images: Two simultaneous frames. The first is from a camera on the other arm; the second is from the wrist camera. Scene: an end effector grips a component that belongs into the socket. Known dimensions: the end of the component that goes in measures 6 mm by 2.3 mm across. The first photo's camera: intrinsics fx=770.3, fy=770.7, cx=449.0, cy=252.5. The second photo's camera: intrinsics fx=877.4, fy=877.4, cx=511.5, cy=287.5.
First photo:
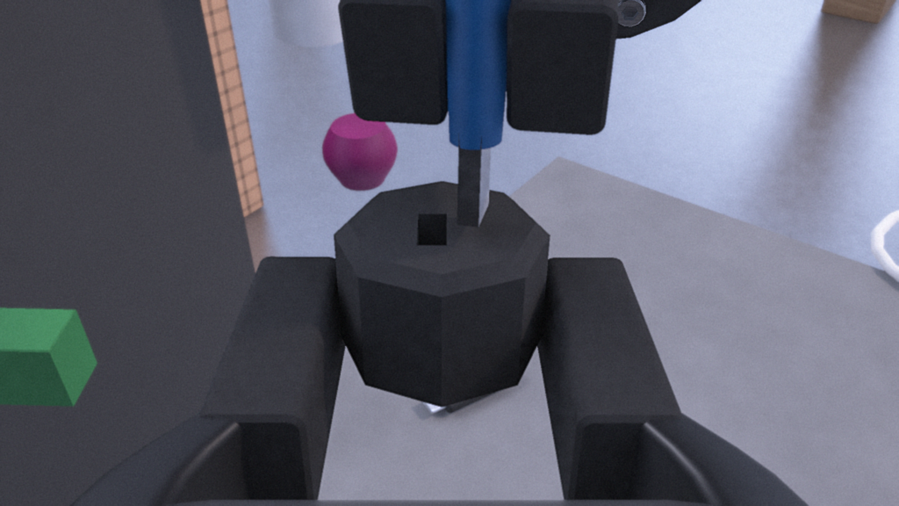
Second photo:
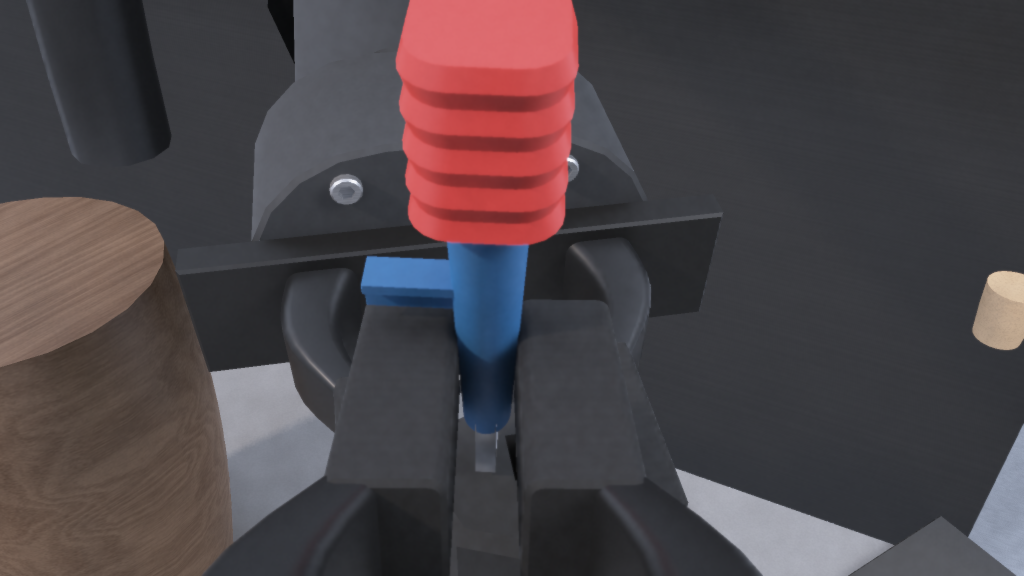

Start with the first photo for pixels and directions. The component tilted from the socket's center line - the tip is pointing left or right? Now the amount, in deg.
left, 0.3°
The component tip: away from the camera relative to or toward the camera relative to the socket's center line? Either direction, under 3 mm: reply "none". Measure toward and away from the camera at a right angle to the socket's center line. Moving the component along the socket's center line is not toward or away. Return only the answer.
none
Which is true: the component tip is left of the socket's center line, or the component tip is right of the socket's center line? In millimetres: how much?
right, 4 mm
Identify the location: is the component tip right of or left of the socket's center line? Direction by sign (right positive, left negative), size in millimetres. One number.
4
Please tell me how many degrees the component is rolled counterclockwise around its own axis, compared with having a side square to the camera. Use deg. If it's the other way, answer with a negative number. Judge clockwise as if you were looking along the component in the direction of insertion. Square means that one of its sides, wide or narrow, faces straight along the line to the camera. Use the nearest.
-10.1
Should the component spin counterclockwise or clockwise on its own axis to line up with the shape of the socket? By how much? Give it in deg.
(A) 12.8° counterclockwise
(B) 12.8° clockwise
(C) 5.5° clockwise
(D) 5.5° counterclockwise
A
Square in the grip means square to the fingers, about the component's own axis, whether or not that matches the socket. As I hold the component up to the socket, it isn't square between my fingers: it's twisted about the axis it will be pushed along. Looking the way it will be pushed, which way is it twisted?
Clockwise
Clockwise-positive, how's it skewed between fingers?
+2.8°
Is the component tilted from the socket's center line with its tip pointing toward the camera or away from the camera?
toward
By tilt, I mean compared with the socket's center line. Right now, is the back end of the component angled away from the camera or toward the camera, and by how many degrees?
Away from the camera, 4.5 degrees
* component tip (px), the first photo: (473, 215)
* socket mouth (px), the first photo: (432, 229)
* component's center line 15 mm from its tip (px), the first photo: (477, 75)
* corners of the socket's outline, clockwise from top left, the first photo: (418, 213), (446, 213), (446, 245), (416, 245)
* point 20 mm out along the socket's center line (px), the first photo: (431, 45)
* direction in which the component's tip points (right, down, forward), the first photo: [-0.01, 0.89, 0.46]
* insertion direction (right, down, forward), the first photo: [-0.01, 0.85, 0.52]
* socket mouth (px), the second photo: (522, 455)
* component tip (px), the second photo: (486, 451)
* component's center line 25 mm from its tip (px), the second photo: (487, 312)
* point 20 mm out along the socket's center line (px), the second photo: (527, 341)
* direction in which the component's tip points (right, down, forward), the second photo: [-0.02, 0.69, 0.73]
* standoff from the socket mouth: 2 mm
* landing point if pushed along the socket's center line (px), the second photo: (486, 460)
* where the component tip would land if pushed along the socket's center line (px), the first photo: (472, 229)
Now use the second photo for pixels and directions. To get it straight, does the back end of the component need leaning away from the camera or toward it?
Away from the camera
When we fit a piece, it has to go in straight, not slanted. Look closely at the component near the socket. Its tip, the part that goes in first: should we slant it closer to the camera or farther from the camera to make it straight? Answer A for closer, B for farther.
A
